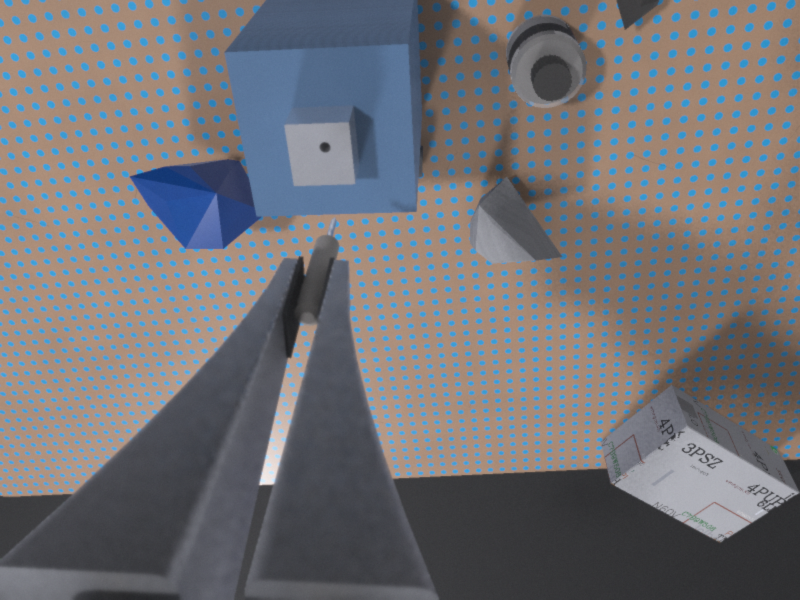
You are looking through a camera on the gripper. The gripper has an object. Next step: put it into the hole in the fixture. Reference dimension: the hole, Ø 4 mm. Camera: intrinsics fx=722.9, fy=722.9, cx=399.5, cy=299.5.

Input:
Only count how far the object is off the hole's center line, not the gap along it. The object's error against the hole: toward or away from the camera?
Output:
Away
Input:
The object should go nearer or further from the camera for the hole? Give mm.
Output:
Nearer, 14.2 mm.
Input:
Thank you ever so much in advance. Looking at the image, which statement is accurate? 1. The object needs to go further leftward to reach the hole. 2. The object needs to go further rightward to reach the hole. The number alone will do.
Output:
1
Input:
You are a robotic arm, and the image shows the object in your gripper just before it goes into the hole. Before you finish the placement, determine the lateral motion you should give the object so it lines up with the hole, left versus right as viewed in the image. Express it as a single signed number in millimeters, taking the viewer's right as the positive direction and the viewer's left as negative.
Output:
-9.7 mm
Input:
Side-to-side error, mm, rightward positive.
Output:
9.7 mm
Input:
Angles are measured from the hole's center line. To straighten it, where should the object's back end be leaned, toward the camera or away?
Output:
It should be leaned away from the camera.
